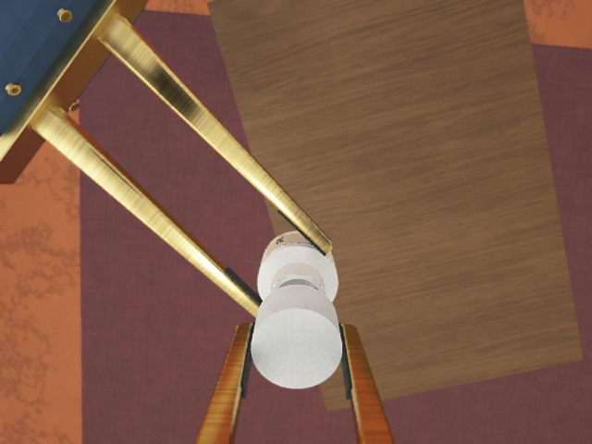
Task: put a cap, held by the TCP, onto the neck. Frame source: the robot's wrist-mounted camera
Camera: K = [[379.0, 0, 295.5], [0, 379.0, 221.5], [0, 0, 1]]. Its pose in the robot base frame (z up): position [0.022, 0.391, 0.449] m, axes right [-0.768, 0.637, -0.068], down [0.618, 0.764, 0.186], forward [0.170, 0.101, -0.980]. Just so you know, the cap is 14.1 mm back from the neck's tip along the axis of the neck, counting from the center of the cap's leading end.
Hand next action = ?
It's lined up and straight, so push it straight on.
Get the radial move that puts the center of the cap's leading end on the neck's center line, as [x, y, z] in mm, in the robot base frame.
[-0.1, 0.1, 0.0]
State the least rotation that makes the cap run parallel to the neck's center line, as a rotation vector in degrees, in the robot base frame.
[0, 0, 0]
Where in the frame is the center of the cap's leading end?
(296, 320)
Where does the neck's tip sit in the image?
(297, 300)
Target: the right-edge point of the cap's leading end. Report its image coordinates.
(336, 321)
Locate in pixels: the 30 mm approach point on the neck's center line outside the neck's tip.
(297, 350)
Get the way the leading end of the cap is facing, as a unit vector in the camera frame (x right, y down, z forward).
[0.01, -0.26, 0.96]
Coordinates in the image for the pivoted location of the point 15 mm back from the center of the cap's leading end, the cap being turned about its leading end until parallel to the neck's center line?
(296, 348)
